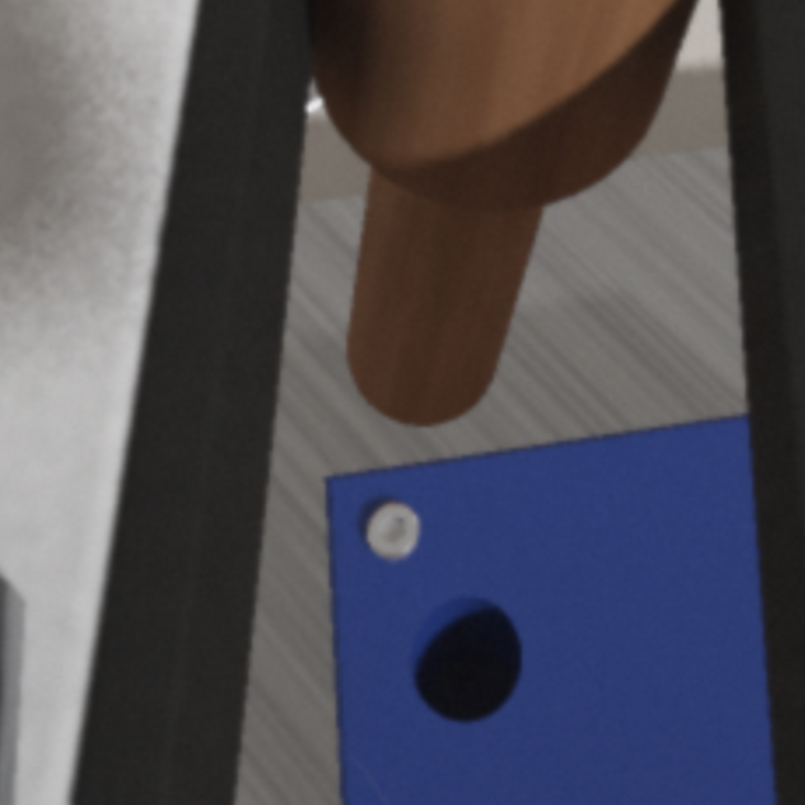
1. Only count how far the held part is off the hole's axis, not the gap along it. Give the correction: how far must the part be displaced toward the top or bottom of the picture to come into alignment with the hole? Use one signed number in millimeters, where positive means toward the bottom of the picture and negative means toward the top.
+1 mm
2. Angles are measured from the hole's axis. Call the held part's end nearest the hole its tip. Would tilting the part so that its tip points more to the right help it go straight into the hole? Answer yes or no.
yes
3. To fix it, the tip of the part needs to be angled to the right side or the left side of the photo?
It needs to be angled to the right side.
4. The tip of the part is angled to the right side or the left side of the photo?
It is angled to the left side.
